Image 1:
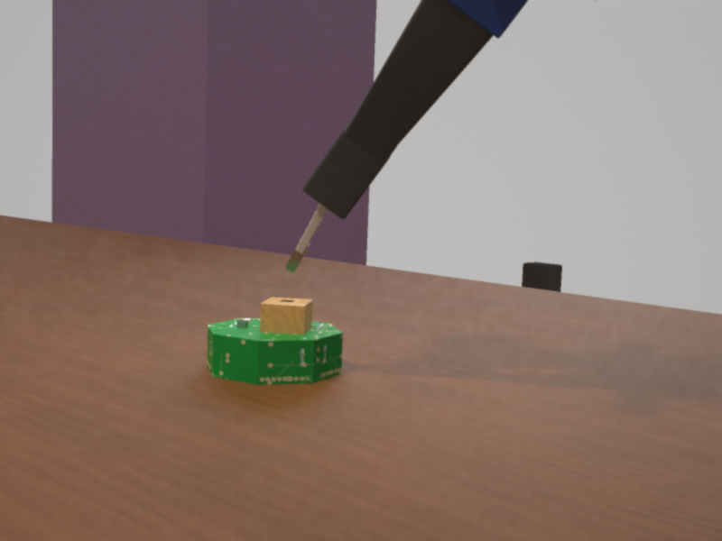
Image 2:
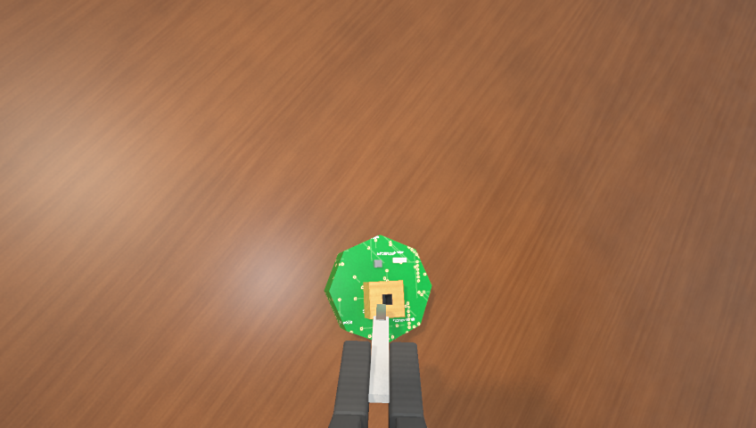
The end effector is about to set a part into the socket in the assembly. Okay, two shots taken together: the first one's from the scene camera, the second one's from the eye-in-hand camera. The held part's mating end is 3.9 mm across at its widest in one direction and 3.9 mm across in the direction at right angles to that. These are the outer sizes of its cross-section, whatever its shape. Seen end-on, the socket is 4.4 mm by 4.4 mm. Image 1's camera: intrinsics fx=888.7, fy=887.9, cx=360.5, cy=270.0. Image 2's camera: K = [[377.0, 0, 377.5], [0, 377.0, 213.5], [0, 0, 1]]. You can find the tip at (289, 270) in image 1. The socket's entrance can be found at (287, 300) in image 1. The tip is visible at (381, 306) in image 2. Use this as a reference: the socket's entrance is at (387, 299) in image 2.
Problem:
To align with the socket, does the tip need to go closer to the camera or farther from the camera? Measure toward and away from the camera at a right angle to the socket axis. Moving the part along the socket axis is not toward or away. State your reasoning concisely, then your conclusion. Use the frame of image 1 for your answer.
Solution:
Image 1: tip at (289, 270), socket at (287, 300)
Image 2: tip at (381, 306), socket at (387, 299)
Let g be the gap along the axis, d the offset away from image 1's camera, and s the offset to the right in image 1
s ≈ 0.6 mm
In image 1 it looks 11.0 mm out along the axis: 0.99 g + 0.14 d = 11.0
In image 2 it looks -2.2 mm out along the axis: 0.31 g + 0.89 d + 0.34 s = -2.2
Solving: g = 12.1 mm, d = -6.9 mm
So: farther
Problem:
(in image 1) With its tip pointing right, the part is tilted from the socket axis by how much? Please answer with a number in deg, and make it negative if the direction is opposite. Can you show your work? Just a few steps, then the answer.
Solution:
Tip at (289, 270)
20 mm back along its center line: (313, 226)
If it were straight, that would be at (291, 215)
The difference has a component of 21.8 px right
At about 2.81 px/mm, that's 21.8 / 2.81 = 7.8 mm
Its tail end leans asin(7.8 / 20) = 23° that way, so its tip points left
So: -23
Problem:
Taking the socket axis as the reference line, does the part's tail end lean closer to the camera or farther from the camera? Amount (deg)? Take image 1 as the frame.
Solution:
25° closer
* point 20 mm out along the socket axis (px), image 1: (288, 247)
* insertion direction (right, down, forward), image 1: [-0.04, 0.99, 0.10]
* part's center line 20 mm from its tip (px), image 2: (380, 335)
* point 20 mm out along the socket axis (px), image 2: (402, 301)
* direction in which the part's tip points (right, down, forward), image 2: [0.02, -0.30, 0.95]
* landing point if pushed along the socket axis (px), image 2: (373, 304)
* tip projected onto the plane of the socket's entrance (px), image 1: (288, 303)
